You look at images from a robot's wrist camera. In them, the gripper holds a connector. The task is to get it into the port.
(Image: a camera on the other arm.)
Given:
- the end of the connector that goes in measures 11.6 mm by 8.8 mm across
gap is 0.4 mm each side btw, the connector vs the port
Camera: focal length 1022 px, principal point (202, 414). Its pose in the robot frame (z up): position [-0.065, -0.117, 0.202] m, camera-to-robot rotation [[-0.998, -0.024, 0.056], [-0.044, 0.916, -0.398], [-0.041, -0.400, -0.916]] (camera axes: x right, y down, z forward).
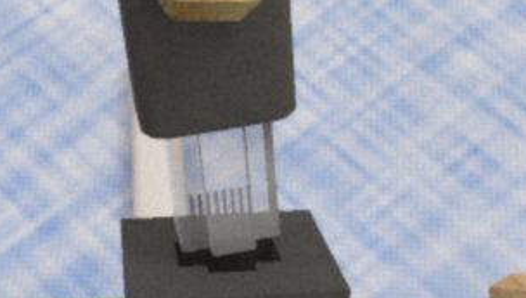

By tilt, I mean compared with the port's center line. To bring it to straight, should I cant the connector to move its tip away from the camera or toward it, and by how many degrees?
Tip toward the camera, 5.1°
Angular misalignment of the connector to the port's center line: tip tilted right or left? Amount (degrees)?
right, 5.7°
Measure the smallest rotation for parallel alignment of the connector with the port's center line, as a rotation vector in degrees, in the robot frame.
[5, -5, -3]
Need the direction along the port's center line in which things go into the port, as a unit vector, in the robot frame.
[0.00, 0.55, -0.83]
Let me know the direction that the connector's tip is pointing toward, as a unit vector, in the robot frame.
[-0.10, 0.47, -0.88]
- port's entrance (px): (226, 251)
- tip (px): (227, 232)
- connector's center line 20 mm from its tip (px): (209, 66)
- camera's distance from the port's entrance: 12.5 cm
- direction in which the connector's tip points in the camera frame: [0.11, 0.79, 0.61]
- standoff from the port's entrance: 0.003 m
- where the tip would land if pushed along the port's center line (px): (227, 251)
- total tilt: 7.6°
